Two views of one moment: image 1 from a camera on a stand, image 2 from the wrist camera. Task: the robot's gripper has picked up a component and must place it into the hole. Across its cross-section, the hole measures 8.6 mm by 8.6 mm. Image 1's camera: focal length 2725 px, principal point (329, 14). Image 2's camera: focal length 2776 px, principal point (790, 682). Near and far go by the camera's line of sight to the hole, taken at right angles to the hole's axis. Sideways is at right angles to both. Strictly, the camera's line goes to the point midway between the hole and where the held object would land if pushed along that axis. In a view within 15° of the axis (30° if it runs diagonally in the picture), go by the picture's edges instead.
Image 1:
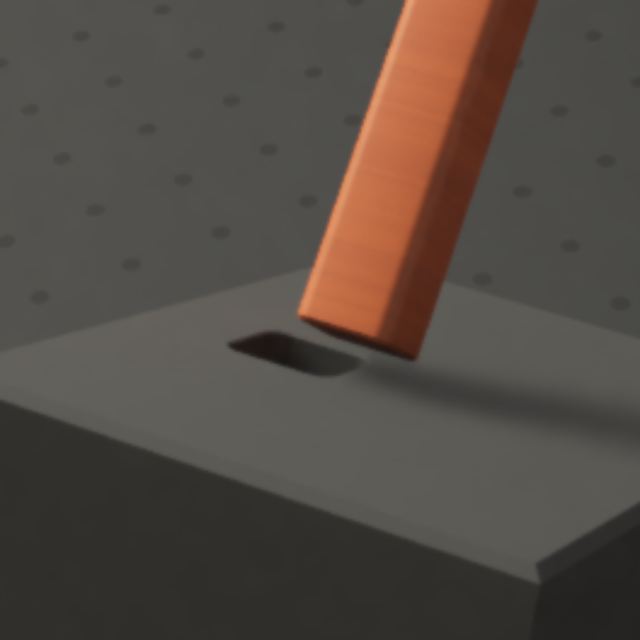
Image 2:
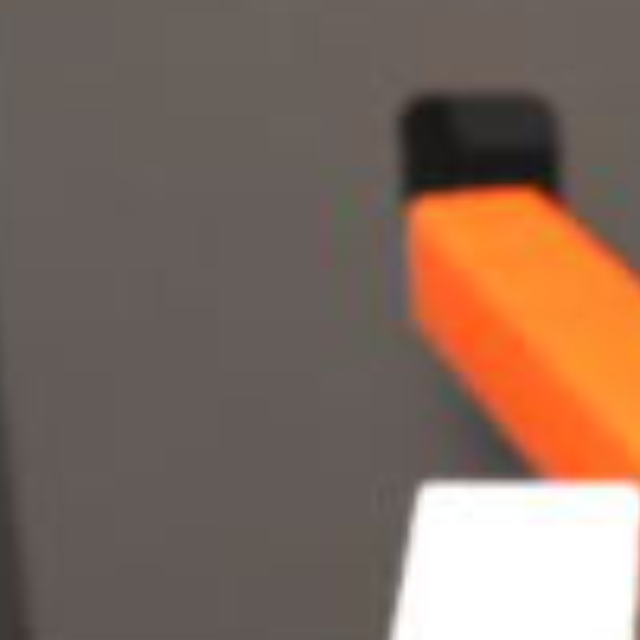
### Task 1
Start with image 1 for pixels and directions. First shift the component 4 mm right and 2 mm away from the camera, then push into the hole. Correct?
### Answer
No. That move goes the wrong way. Tilt the component's tail end 8° left and 19° towards the camera, pivoting on its tip. Move the component 4 mm left and 2 mm away from the camera. Then slide it straight in.
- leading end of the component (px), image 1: (356, 340)
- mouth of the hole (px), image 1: (299, 353)
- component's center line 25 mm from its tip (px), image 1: (465, 21)
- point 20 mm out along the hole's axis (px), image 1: (350, 88)
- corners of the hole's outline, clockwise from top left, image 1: (220, 345), (275, 328), (376, 360), (325, 379)
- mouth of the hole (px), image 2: (481, 173)
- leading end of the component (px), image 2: (477, 261)
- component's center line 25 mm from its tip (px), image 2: (611, 401)
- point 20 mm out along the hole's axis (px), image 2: (439, 277)
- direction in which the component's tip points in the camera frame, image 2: [-0.35, -0.39, 0.85]
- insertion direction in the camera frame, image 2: [0.00, -0.42, 0.91]
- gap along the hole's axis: 2 mm
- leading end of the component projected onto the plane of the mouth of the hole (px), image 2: (482, 250)
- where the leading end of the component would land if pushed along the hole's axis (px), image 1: (351, 370)
